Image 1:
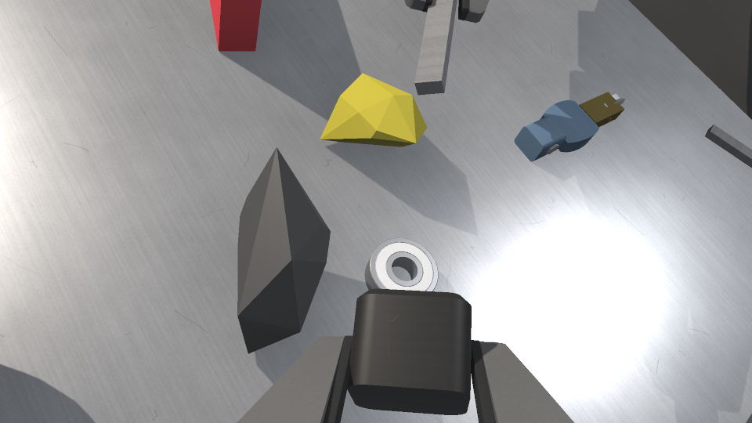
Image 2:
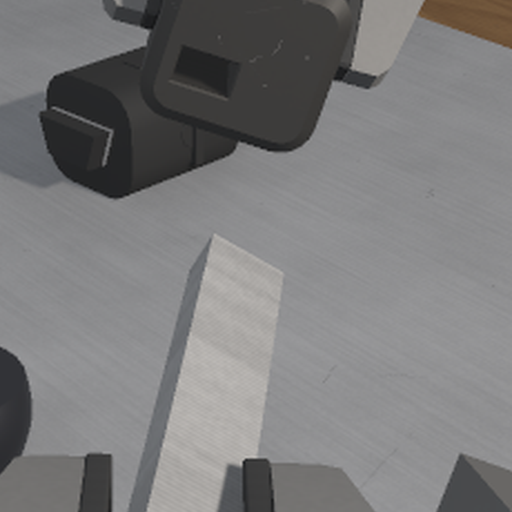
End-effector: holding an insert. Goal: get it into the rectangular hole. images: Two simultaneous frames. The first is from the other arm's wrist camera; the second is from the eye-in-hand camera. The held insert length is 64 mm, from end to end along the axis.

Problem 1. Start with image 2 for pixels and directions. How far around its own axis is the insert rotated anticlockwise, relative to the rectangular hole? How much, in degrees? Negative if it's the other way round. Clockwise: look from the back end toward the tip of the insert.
-11.2
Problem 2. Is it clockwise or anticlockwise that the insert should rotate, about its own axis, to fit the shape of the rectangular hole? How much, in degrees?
anticlockwise, 11.2°
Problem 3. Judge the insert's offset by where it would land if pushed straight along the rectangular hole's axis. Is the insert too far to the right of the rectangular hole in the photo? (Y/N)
Y
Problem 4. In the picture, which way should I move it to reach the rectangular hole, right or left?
left
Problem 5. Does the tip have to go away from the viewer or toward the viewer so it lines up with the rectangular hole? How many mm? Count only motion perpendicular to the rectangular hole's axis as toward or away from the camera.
toward, 0.9 mm
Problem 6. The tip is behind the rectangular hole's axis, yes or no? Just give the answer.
yes
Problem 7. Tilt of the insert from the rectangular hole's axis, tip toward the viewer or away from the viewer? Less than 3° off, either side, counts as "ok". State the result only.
toward
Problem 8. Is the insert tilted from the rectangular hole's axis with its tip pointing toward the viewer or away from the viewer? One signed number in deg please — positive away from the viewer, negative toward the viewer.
-4.8
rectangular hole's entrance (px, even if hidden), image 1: (434, 313)
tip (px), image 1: (429, 88)
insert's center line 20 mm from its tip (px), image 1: (436, 43)
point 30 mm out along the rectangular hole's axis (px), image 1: (439, 205)
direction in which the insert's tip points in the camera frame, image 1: [-0.16, 0.81, -0.56]
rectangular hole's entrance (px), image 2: (204, 72)
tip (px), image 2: (236, 271)
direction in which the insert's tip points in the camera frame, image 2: [0.17, -0.36, 0.92]
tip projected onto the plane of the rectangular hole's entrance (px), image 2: (235, 79)
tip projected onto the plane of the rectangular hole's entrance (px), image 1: (416, 312)
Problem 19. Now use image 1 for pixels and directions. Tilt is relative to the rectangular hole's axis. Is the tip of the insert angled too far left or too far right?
Too far left
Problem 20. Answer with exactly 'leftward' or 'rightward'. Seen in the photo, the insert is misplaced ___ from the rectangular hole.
leftward
